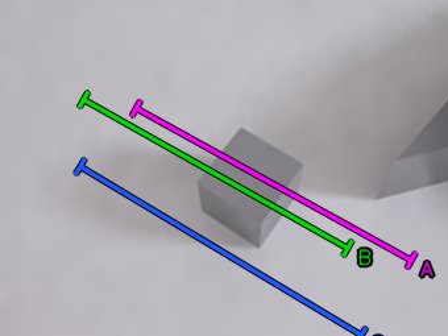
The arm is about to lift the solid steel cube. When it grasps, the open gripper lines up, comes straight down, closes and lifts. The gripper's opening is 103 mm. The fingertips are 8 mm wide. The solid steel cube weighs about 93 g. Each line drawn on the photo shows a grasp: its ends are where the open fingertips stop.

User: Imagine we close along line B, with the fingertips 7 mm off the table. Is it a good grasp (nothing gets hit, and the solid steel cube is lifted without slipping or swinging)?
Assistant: Yes.
